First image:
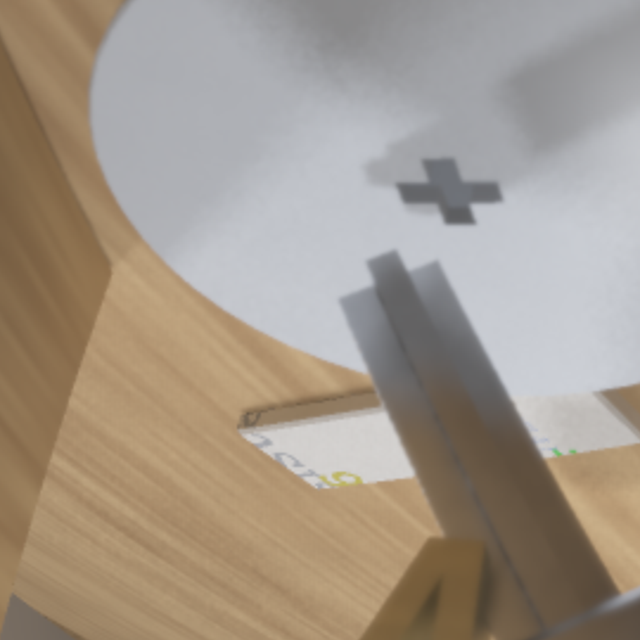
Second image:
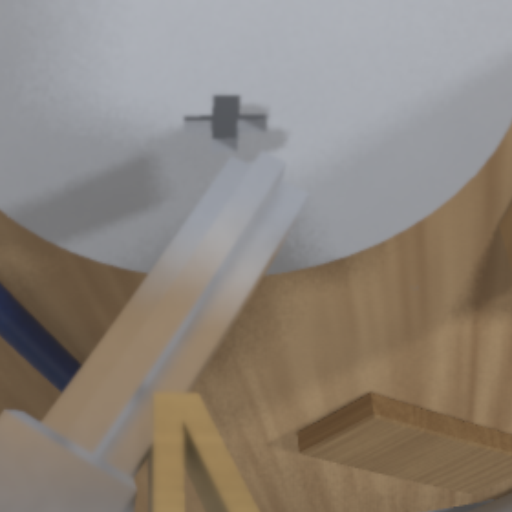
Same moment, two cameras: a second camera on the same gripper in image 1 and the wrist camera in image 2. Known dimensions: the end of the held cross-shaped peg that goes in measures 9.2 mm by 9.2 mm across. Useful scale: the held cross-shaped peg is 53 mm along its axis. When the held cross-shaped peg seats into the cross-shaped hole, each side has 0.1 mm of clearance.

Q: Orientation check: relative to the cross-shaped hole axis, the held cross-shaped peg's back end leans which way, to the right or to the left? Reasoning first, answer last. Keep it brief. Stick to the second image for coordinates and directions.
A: Tip at [268, 182]
30 mm back along its center line: [117, 408]
If it were straight, that would be at [292, 443]
The difference has a component of 174.4 px to the left
At about 11.28 px/mm, that's 174.4 / 11.28 = 15.5 mm
Its back end leans asin(15.5 / 30) = 31° that way, so its tip points to the right
So: Left

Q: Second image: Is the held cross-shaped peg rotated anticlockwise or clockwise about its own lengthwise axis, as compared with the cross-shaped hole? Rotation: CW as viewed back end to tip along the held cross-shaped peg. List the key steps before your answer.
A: Across its tip, its midline runs from [230, 163] to [306, 201]
Matched to the cross-shaped hole, that would run from [229, 166] to [307, 198]
So it's rolled about 5° clockwise
So: Clockwise

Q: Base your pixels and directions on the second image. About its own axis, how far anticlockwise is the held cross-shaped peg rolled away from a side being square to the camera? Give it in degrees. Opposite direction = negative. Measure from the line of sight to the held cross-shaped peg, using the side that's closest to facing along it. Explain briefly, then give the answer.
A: Across its tip, its midline runs from [230, 163] to [306, 201]
Square to the camera, that would run from [231, 159] to [304, 205]
So it's rolled about 11° anticlockwise
So: 11

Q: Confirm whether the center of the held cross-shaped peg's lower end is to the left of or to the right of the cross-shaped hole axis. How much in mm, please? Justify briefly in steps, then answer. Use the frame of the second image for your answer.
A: Tip at [268, 182], cross-shaped hole at [225, 124]
Gap along the axis ≈ 9.6 mm
Pushed straight in, it lands at [260, 116]
Its miss has a component of 35.7 px to the right
Scale that way ≈ 8.8 px/mm
Offset = 35.7 / 8.8 = 4.1 mm
So: 4.1 mm right

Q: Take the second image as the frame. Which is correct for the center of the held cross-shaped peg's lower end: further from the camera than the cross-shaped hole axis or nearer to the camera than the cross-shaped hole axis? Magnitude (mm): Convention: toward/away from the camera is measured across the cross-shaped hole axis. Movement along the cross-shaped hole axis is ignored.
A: 0.7 mm nearer

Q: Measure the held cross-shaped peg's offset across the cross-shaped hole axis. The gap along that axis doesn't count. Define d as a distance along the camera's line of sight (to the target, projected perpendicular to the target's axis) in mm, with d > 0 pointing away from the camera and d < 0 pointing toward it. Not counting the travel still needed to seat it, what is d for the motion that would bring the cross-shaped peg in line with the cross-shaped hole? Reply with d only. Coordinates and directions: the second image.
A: 0.7
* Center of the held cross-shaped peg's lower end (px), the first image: [391, 289]
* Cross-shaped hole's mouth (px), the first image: [449, 192]
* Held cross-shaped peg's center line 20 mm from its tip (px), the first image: [479, 471]
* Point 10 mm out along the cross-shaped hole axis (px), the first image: [431, 285]
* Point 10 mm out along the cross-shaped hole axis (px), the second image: [230, 192]
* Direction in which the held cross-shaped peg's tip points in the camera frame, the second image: [0.54, -0.62, 0.58]
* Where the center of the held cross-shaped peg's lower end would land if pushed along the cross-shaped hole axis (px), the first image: [410, 201]

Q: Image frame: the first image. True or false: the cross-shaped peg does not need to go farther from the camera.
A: True
